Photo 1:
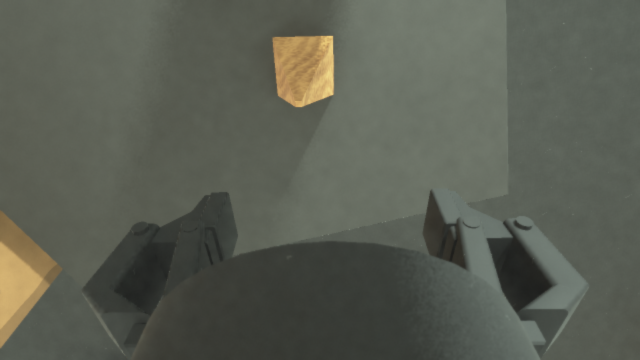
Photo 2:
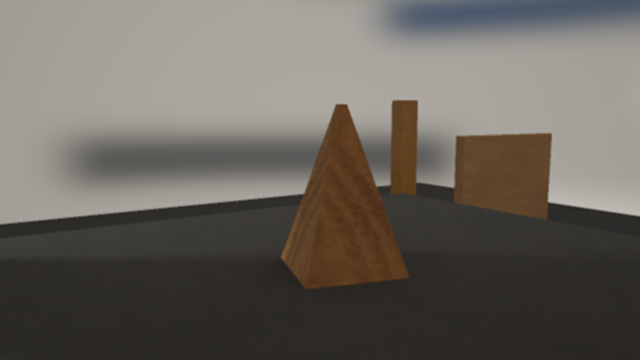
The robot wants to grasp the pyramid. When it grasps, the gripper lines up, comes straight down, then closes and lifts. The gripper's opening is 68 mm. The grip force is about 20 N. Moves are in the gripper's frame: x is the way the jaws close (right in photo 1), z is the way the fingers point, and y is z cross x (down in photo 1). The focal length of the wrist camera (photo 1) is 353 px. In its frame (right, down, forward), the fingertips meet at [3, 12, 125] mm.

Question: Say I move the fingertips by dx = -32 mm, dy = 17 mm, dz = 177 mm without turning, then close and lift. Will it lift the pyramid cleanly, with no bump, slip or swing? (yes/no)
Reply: yes

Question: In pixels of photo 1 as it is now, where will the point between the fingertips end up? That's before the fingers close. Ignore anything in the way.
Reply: [286, 86]

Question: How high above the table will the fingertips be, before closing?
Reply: 56 mm

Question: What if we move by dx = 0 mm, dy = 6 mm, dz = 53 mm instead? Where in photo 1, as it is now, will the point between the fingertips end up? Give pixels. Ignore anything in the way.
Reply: [328, 153]

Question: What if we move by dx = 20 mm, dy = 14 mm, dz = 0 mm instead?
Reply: [381, 241]
